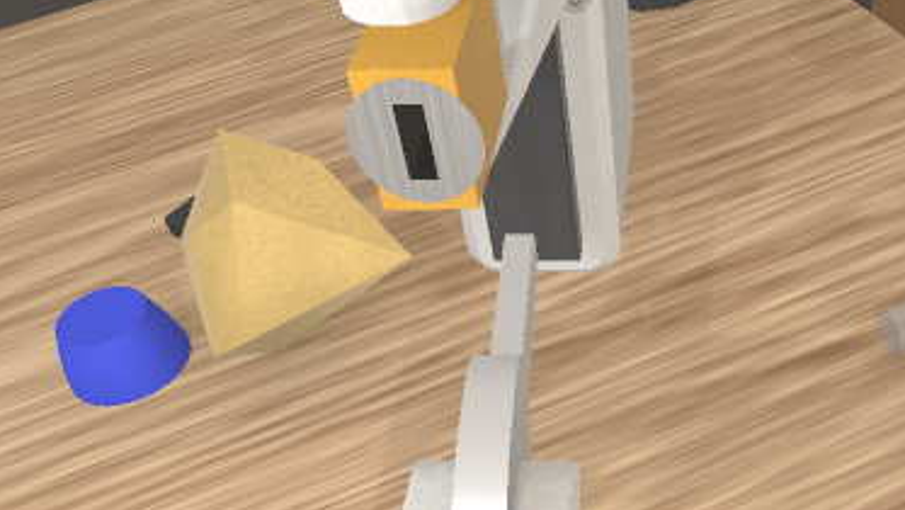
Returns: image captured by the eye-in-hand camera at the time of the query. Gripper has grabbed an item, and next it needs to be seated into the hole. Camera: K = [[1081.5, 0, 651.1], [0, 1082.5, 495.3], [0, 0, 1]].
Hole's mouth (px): [416, 143]
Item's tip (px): [523, 250]
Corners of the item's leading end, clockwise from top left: [508, 239], [536, 240], [537, 260], [510, 259]
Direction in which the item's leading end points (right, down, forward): [-0.02, -0.76, 0.65]
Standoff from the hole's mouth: 10.3 mm
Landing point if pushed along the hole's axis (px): [535, 190]
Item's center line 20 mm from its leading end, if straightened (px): [494, 390]
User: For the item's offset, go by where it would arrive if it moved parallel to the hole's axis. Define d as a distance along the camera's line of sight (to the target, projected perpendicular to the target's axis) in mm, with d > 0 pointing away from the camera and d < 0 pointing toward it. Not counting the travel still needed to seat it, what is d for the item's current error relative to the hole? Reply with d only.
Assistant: 0.9
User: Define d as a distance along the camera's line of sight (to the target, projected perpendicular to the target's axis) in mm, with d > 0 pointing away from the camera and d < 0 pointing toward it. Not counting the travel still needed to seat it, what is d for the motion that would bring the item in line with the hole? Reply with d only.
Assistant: -0.9
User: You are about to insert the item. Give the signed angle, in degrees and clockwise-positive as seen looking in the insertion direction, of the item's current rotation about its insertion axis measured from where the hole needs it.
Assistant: +5°
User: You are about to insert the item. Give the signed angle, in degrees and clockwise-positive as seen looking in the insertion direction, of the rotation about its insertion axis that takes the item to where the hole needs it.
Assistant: -5°
